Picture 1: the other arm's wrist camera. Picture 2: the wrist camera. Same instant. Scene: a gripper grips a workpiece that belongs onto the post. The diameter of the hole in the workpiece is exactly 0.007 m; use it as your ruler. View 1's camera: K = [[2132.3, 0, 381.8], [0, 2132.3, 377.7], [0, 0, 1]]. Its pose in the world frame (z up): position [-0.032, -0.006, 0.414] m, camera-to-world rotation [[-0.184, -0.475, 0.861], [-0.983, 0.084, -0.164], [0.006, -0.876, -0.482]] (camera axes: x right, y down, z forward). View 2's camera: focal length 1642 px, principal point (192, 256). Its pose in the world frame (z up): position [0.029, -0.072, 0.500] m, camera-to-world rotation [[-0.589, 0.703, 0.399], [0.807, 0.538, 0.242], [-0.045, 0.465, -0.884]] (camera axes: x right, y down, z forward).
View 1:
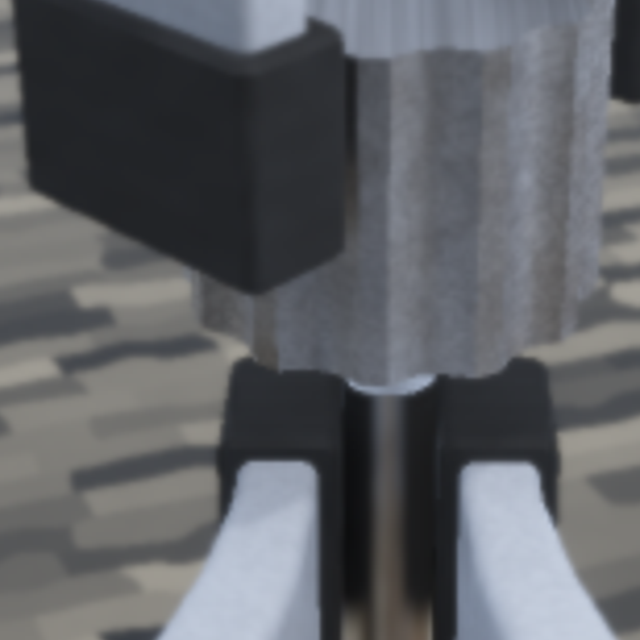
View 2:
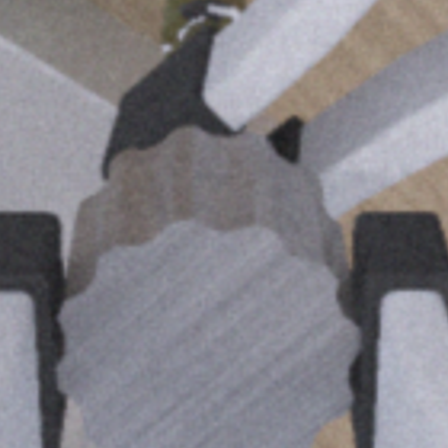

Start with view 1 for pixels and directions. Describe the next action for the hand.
It's lined up and straight, so push it straight on.
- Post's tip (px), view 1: (388, 370)
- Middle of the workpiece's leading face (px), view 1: (389, 278)
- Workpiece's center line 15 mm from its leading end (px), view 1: (390, 73)
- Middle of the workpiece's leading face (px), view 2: (207, 252)
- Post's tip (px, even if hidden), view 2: (206, 223)
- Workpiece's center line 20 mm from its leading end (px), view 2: (207, 348)
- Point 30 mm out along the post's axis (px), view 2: (206, 363)
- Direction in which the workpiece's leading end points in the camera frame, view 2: [0.01, -0.44, 0.90]
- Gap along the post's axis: 7.4 mm
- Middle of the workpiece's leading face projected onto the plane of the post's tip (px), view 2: (206, 222)
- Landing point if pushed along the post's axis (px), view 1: (389, 371)
